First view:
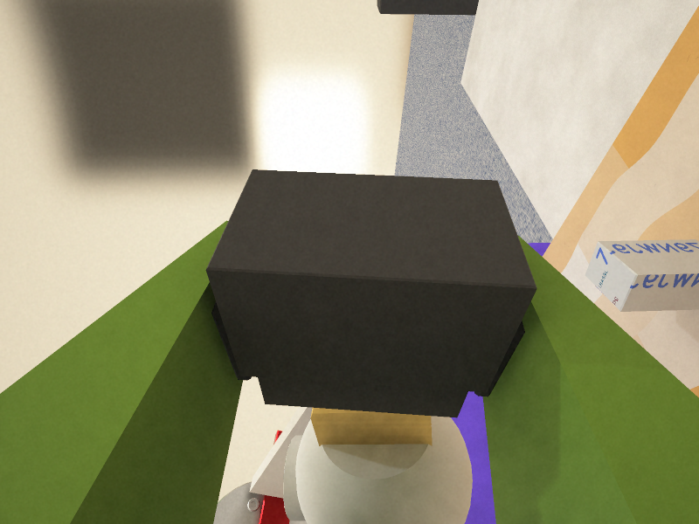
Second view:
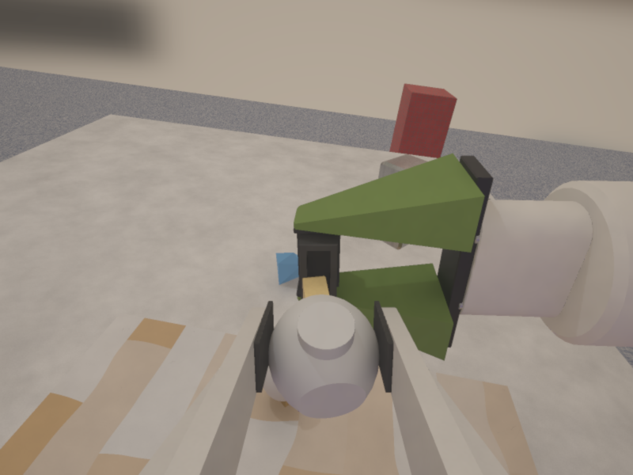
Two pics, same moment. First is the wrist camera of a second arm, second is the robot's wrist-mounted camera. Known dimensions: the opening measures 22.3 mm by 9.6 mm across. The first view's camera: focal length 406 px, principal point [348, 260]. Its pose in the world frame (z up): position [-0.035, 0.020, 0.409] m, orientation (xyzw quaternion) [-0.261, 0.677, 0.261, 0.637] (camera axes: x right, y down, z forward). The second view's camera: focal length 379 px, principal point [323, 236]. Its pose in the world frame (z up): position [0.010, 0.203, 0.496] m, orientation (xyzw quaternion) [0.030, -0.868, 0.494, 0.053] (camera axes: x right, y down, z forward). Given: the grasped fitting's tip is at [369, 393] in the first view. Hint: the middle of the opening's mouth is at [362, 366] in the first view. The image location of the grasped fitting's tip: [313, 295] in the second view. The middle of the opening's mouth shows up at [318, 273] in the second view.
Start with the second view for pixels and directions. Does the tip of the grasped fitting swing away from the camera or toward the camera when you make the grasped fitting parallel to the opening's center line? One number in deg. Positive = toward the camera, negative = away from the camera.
-9
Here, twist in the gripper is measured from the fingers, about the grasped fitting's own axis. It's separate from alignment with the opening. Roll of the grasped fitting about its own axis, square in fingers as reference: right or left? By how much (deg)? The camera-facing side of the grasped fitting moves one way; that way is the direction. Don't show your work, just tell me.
1 deg right
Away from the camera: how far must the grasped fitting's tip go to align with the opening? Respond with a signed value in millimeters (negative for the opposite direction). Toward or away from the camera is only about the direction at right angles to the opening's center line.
-1.7
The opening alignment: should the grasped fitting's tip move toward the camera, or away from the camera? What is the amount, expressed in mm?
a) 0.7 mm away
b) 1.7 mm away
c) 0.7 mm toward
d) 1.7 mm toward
d
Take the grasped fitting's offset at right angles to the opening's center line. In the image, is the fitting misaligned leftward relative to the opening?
Yes
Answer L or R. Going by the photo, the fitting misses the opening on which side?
L
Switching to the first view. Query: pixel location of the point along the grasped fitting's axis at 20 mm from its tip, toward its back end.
[379, 454]
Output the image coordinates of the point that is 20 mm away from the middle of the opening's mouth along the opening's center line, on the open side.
[358, 423]
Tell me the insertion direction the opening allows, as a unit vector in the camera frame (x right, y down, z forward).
[0.01, -0.73, -0.69]
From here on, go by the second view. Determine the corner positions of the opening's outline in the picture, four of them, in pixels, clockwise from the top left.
[306, 251], [330, 251], [329, 294], [307, 294]
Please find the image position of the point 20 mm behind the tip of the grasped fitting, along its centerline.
[321, 338]
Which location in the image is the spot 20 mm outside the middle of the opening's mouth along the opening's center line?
[317, 306]
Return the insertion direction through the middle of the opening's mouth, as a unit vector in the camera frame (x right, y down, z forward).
[0.00, -0.52, 0.85]
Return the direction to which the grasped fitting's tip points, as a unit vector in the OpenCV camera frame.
[-0.15, -0.64, 0.75]
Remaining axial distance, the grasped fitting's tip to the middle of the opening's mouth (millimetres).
11.5 mm
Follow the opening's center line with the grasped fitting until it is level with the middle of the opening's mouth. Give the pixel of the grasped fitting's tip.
[314, 276]
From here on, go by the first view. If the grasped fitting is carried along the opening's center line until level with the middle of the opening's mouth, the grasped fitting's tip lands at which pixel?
[372, 357]
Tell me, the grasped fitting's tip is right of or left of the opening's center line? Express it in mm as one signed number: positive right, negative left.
1.6
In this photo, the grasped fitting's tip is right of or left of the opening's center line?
right
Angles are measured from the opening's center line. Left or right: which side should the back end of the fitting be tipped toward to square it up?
Left
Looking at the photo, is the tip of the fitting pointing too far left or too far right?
It's pointing too far left.
